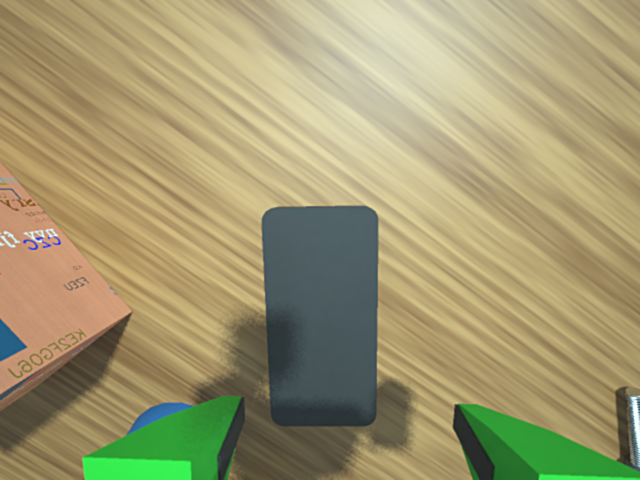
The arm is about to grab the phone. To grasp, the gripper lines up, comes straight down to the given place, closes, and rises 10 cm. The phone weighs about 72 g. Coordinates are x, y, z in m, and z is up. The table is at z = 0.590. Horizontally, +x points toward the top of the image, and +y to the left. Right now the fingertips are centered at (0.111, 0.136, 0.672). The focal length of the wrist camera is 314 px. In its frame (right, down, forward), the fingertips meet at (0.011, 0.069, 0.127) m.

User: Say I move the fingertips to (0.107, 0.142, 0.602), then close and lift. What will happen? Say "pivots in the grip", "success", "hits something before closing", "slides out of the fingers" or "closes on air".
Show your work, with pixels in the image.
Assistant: Open fingertips: (263, 337) and (398, 341)
Their height above the table: 0.012 m
Way in: clear.
Between the pads: nothing. They close 0.003 m short of it.
Answer: closes on air

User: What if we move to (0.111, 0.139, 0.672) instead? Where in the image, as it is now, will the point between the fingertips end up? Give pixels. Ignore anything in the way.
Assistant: (339, 411)

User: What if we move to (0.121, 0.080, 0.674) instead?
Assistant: (493, 395)
